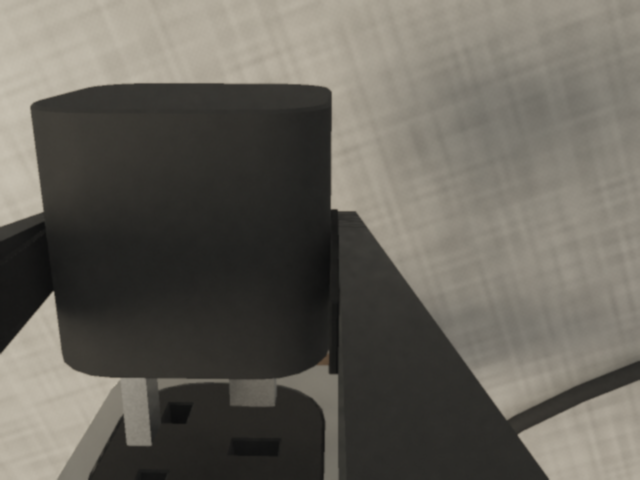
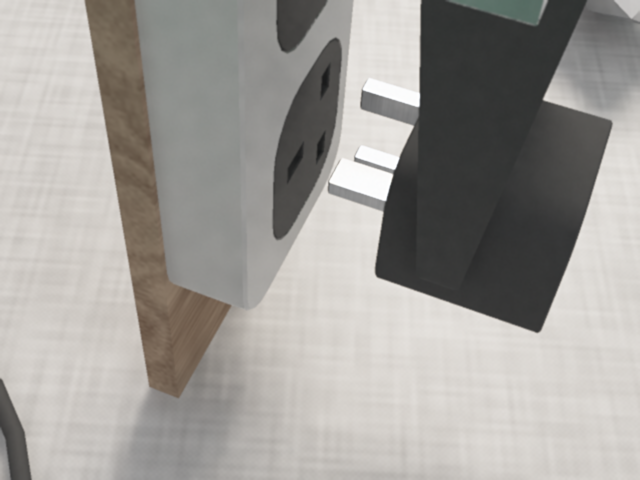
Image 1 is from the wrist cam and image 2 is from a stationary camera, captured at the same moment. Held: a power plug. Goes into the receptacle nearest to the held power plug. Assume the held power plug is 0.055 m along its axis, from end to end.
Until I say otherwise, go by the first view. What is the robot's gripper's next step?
It's lined up and straight, so guide it straight in.
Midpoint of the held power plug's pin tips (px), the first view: (212, 401)
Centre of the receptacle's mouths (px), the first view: (214, 446)
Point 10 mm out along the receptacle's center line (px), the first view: (212, 399)
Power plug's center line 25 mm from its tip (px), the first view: (206, 273)
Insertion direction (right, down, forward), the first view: [-0.01, 0.95, 0.31]
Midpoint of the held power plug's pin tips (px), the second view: (345, 153)
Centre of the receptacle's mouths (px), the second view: (307, 141)
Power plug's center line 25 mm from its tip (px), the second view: (446, 186)
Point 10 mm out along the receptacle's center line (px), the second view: (347, 154)
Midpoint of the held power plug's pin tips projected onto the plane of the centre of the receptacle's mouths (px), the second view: (307, 141)
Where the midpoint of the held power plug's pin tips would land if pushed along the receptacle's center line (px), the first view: (215, 445)
